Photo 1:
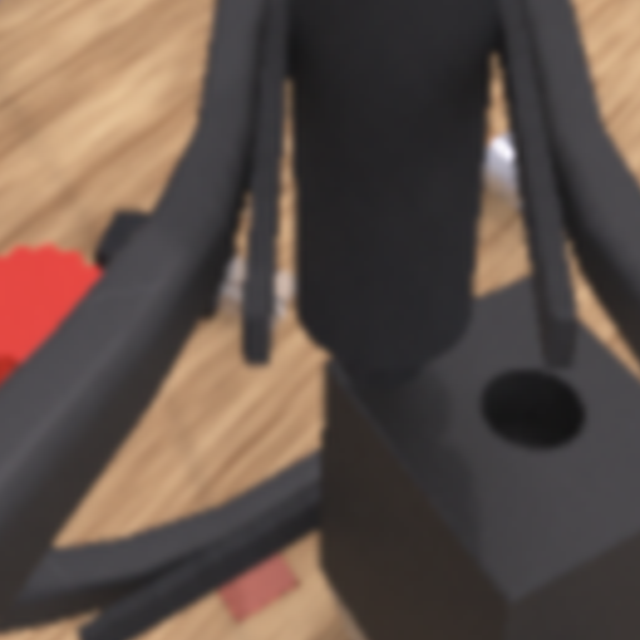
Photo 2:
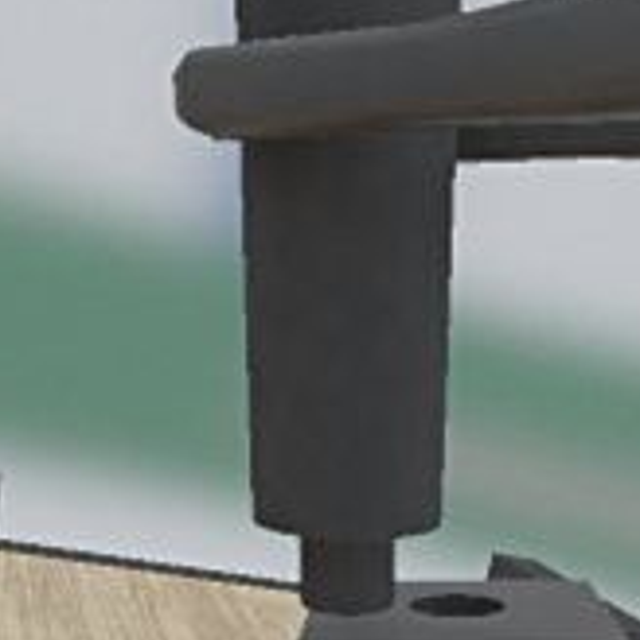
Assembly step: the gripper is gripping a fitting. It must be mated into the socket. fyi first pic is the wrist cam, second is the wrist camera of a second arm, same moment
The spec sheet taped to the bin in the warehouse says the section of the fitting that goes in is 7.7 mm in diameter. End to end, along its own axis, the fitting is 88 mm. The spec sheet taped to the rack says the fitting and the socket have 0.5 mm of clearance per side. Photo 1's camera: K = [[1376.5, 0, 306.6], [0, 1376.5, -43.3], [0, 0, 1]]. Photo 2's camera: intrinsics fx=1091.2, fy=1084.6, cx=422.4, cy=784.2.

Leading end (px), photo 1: (380, 355)
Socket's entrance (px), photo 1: (532, 408)
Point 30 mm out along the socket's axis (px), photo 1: (571, 116)
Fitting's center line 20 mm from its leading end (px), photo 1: (387, 175)
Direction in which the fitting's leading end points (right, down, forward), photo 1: [0.00, 0.84, 0.54]
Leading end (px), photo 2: (347, 603)
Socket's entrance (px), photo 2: (457, 605)
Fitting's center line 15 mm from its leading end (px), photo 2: (347, 407)
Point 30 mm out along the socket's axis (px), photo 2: (462, 229)
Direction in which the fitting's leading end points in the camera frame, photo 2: [-0.03, 0.91, 0.42]
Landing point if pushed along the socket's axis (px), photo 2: (347, 632)
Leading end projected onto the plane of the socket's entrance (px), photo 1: (379, 376)

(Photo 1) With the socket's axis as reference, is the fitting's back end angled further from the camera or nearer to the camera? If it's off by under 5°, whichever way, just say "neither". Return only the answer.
neither

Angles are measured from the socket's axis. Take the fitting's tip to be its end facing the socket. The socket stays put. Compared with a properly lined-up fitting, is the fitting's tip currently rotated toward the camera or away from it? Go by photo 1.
The tip is rotated 2.7° away from the camera.

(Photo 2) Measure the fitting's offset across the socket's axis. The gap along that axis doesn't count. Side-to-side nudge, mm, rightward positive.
9.3 mm

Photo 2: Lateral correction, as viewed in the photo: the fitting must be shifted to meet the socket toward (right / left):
Right

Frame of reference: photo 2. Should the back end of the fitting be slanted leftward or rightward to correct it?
It should be slanted leftward.

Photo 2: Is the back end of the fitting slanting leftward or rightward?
It slants rightward.
